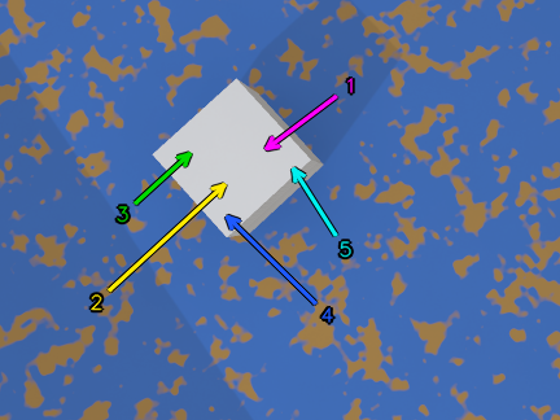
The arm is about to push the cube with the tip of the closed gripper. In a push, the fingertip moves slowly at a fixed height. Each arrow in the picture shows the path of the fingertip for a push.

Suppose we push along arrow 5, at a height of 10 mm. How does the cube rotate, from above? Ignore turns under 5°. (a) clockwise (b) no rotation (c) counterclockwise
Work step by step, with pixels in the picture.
The push goes from (335, 234) to (294, 169).
In the picture, it goes mostly up.
The center of mass is at (243, 159). Projected to the push's height, it's at (247, 160).
The push's line passes right of the center of mass.
Pushing up, right of the center of mass, turns it counterclockwise.
Answer: c
